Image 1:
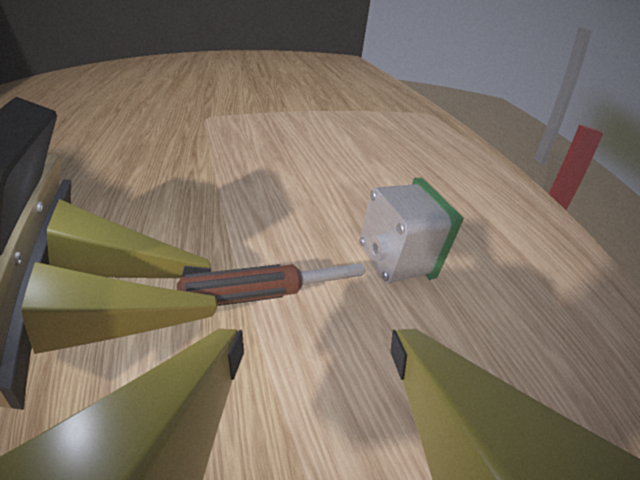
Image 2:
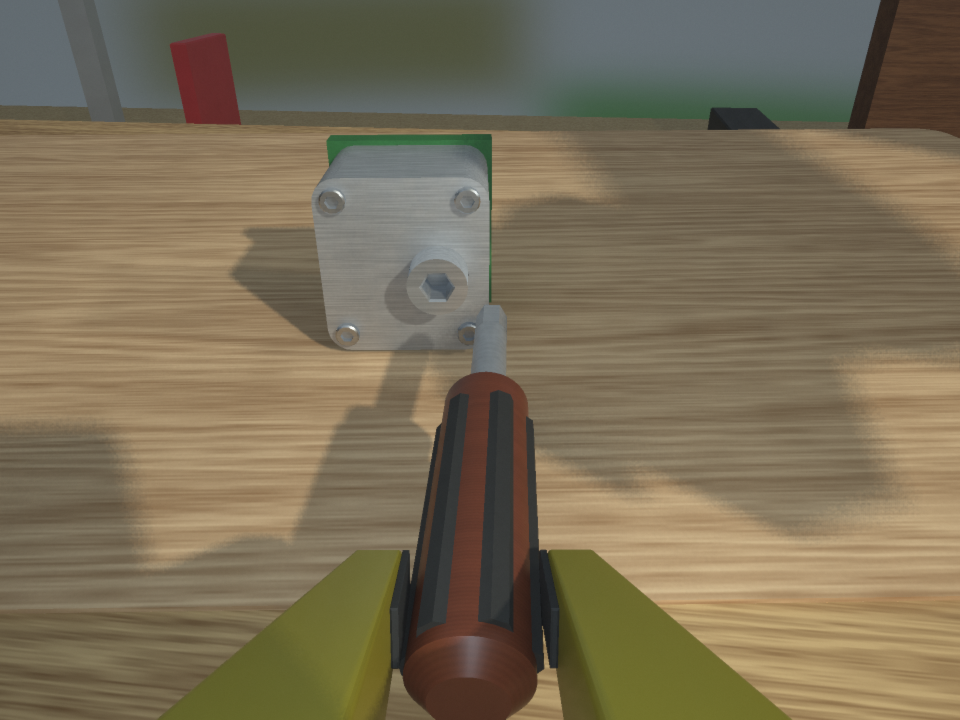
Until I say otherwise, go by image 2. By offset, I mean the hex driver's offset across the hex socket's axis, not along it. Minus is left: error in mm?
13.6 mm

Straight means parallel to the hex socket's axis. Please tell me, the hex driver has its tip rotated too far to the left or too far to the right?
Too far to the right.

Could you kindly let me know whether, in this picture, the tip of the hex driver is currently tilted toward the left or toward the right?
The tip is tilted toward the right.

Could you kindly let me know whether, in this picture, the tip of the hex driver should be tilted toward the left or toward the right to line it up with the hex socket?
The tip should be tilted toward the left.
